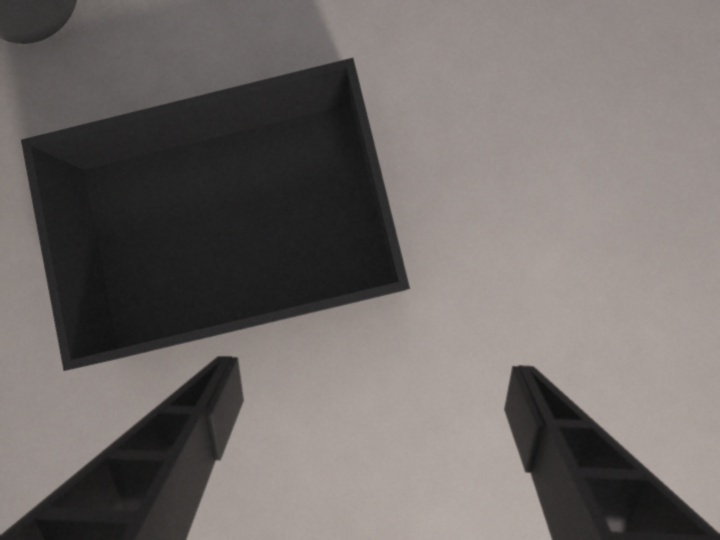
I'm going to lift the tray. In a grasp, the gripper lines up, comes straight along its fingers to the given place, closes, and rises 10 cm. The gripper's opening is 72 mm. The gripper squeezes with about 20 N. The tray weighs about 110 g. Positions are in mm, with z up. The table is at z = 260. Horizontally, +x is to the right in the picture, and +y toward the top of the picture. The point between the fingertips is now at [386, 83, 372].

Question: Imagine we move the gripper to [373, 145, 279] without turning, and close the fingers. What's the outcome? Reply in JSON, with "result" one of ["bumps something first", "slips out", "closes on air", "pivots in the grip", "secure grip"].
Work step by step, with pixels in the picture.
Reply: Open fingertips: [273, 216] and [422, 219]
Their height above the table: 19 mm
Way in: clear.
The fingers overlap it by 28 mm from their tips.
Width at the pads: 8 mm
Once gripped, the pads press on it head-on.
Weight: about 110 g
Center of mass: [229, 222]
The pads can hold that.
Answer: {"result": "secure grip"}

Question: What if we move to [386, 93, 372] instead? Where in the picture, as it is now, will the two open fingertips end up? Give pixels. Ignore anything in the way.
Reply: [242, 340] and [506, 348]

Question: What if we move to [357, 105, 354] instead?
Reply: [170, 296] and [396, 302]

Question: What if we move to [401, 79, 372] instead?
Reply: [296, 391] and [565, 400]
